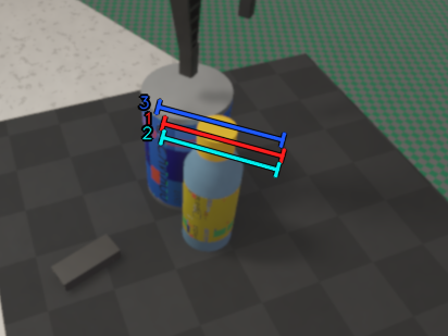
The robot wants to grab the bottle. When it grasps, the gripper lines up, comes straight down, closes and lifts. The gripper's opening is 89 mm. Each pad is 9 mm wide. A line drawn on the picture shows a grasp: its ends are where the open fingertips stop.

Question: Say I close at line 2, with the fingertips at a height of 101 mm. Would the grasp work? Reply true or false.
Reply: true
